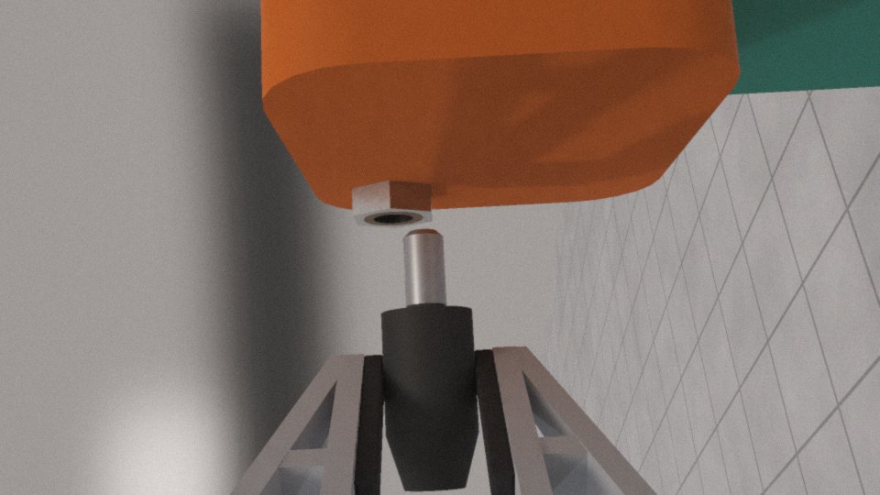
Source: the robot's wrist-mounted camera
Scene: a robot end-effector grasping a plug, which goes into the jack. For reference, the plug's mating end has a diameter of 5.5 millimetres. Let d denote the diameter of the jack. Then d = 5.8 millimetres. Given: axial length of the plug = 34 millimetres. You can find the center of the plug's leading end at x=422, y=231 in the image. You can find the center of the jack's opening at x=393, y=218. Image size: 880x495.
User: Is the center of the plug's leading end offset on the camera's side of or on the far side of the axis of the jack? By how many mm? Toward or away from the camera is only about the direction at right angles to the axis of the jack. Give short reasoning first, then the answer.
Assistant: Tip at x=422, y=231, jack at x=393, y=218
Gap along the axis ≈ 3.5 mm
Pushed straight in, it lands at x=421, y=206
Its miss has a component of 10.6 px towards the camera
Scale that way ≈ 1.66 px/mm
Offset = 10.6 / 1.66 = 6.4 mm
Final answer: Camera's side, 6.4 mm
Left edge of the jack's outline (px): x=373, y=219
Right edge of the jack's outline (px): x=413, y=217
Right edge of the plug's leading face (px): x=436, y=231
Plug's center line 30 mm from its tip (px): x=433, y=457
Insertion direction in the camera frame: [-0.05, -0.98, 0.19]
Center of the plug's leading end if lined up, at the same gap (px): x=394, y=242
